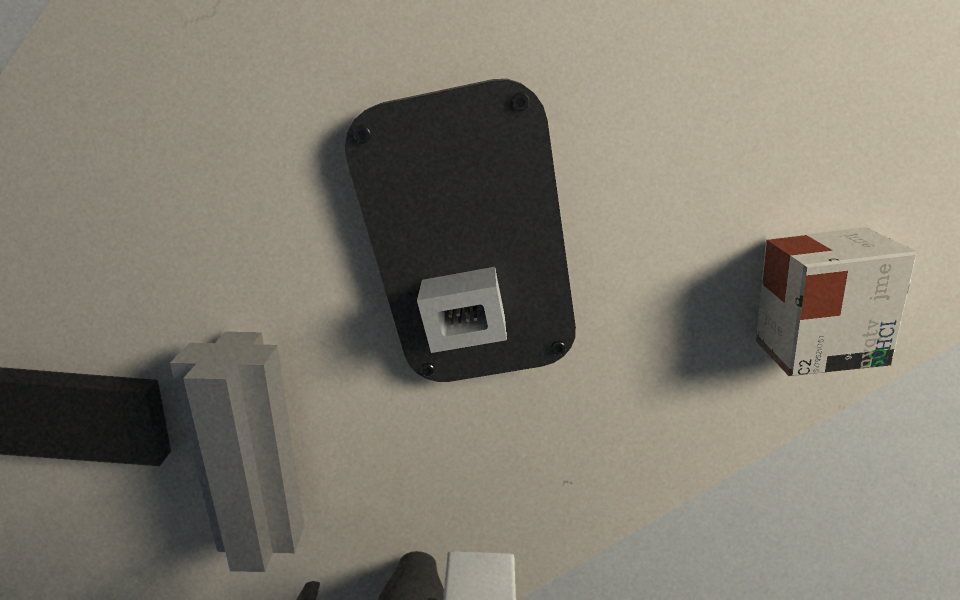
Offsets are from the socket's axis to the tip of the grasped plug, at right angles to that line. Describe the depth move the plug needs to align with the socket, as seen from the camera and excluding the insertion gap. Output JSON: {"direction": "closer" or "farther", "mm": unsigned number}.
{"direction": "closer", "mm": 18}
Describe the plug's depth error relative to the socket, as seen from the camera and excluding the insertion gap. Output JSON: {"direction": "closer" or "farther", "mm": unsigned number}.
{"direction": "farther", "mm": 18}
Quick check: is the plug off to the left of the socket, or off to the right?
It's off to the right.
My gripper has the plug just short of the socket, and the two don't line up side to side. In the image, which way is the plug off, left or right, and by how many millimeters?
Right, 5 mm
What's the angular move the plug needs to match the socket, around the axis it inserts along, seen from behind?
12 degrees counterclockwise
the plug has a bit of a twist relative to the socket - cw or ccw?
cw
